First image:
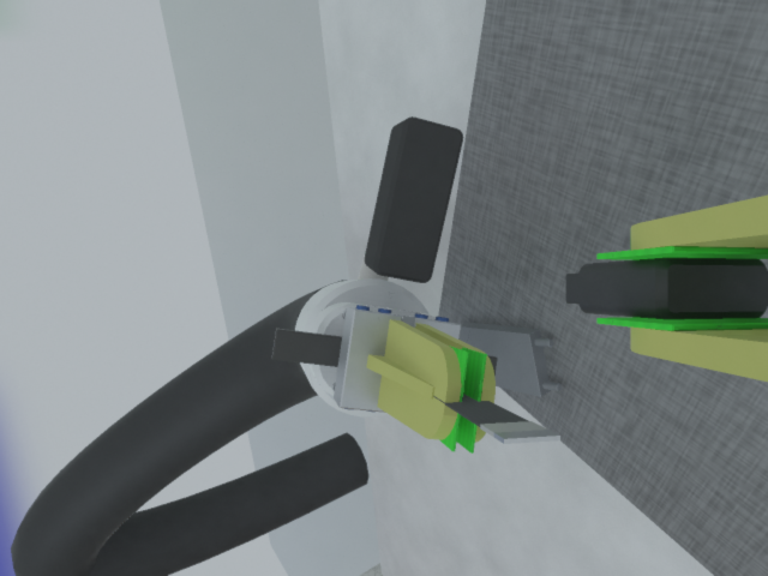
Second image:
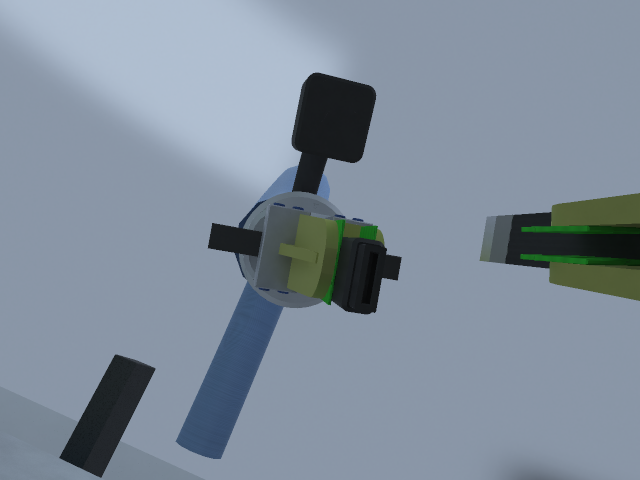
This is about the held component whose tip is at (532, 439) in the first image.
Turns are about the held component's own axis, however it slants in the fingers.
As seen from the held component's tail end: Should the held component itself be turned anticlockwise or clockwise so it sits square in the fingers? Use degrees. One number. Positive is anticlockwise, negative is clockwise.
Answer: 8
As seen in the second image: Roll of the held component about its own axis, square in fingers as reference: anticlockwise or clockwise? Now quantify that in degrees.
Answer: Clockwise, 8°
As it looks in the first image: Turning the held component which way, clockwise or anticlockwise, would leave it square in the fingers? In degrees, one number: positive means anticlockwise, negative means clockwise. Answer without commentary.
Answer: -8
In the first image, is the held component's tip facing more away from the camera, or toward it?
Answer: Toward
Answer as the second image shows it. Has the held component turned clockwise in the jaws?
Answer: Yes
